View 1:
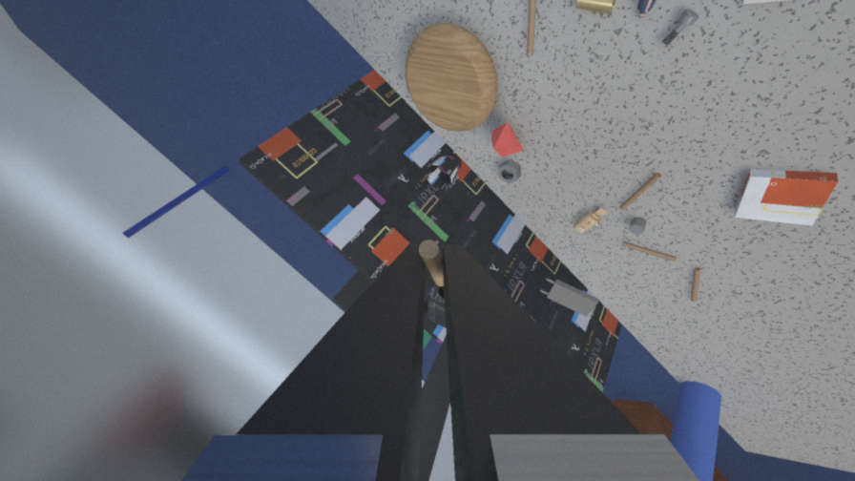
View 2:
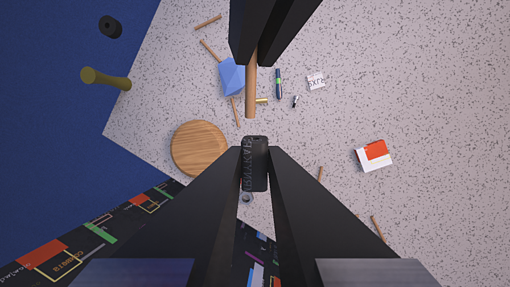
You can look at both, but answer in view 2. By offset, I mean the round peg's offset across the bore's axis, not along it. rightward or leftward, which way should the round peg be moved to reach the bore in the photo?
rightward

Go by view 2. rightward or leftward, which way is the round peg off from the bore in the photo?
leftward

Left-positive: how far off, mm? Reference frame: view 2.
2.2 mm

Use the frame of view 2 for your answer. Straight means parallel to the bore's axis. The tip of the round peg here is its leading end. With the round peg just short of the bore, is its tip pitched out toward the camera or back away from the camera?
Back away from the camera

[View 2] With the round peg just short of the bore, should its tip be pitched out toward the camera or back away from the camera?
Out toward the camera

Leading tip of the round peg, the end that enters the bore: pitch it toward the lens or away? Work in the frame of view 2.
Toward the lens
